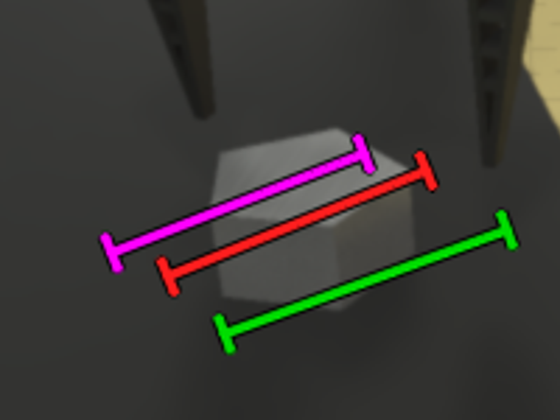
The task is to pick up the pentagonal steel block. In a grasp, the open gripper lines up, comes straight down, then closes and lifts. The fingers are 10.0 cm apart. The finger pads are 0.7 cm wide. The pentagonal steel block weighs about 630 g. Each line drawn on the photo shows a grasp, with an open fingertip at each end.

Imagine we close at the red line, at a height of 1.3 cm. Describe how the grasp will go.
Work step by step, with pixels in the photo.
Open fingertips: (167, 276) and (426, 170)
Way in: clear.
The fingers overlap it by 1.7 cm from their tips.
Width at the pads: 6.0 cm
Once gripped, the pads press on it head-on.
Weight: about 630 g
Center of mass: (306, 218), 0.5 cm horizontally from the middle of where it's gripped
The pads can hold that.
Answer: It's held firmly, and lifts cleanly.
